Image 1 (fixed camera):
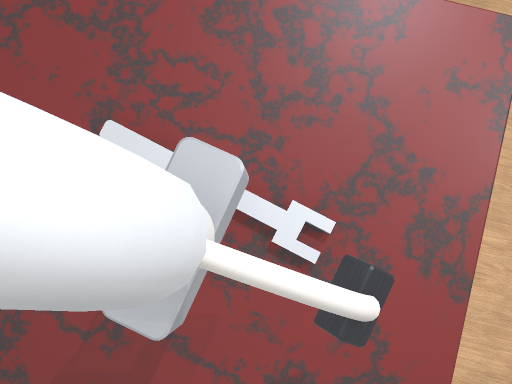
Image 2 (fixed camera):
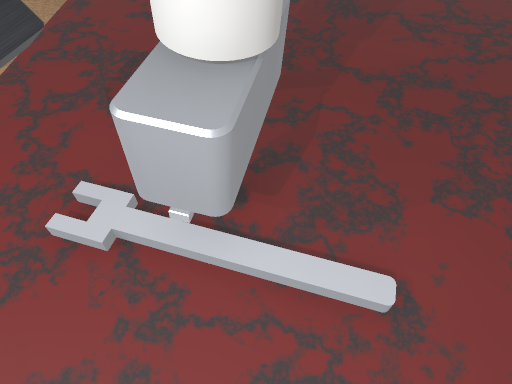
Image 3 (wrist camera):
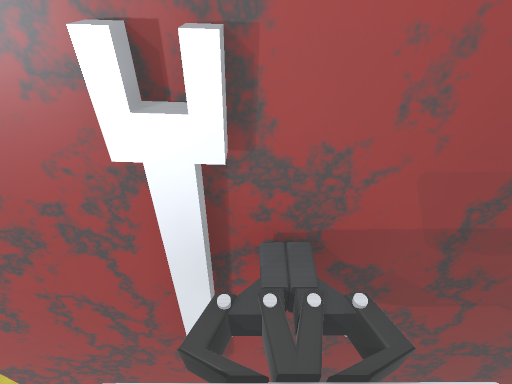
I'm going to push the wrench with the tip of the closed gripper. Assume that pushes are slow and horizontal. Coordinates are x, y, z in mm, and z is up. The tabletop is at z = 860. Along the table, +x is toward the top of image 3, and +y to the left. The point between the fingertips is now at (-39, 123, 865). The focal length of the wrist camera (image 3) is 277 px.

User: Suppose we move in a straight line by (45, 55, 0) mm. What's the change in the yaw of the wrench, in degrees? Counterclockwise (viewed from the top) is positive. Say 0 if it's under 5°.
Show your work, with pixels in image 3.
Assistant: The push goes from (284, 256) to (122, 165).
In image 3, it goes mostly left.
The center of mass is at (190, 256).
The push's line passes above the center of mass.
Pushing left, above the center of mass, turns it counterclockwise.
Answer: 18

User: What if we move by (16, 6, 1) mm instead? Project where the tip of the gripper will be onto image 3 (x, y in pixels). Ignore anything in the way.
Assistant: (271, 231)

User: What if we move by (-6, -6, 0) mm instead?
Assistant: (296, 265)
